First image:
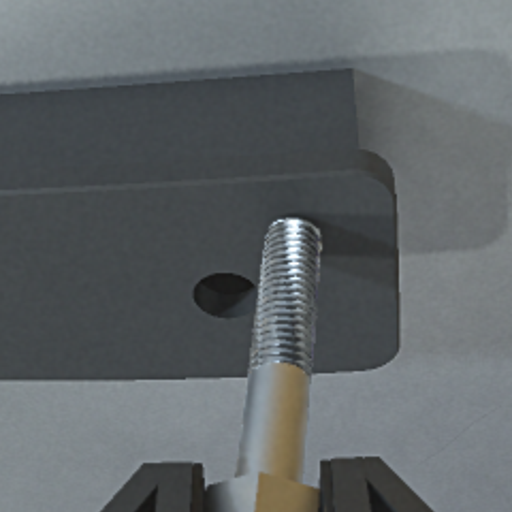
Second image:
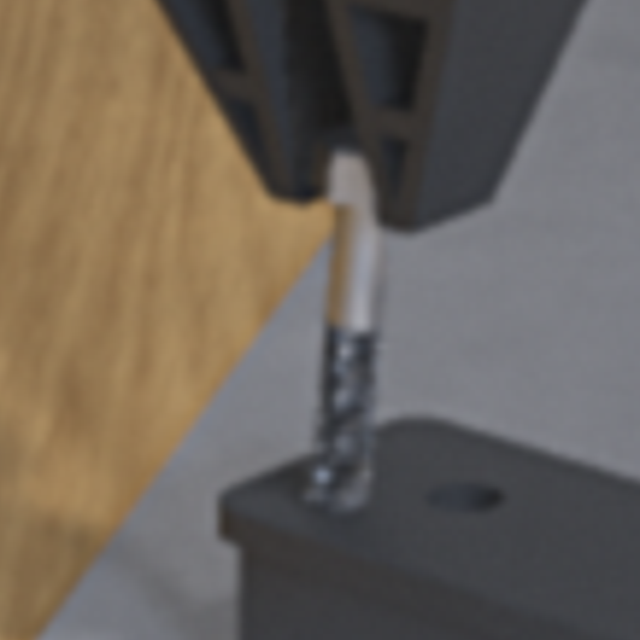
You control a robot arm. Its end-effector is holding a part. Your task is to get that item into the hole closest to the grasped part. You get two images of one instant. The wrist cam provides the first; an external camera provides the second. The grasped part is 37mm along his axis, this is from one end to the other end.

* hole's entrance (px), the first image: [226, 296]
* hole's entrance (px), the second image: [464, 497]
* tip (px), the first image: [293, 235]

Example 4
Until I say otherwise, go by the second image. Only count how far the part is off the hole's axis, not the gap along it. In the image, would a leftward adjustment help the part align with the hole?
No

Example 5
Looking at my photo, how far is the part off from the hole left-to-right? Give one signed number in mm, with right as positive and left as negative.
-12.2 mm
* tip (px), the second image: [336, 498]
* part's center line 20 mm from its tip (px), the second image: [356, 305]
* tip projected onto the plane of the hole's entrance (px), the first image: [293, 233]
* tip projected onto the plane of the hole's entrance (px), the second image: [336, 502]
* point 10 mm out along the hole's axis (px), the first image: [220, 364]
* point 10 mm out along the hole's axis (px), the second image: [466, 401]
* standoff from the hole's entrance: 0.4 mm
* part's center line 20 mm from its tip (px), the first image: [277, 392]

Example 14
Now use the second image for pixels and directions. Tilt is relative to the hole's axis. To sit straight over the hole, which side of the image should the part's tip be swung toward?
Right

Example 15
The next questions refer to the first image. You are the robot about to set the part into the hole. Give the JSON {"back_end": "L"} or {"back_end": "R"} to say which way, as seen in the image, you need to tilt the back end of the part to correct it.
{"back_end": "R"}

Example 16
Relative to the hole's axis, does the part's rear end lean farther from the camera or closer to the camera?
farther

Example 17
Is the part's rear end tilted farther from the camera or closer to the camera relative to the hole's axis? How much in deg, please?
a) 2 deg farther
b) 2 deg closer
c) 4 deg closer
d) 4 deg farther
d
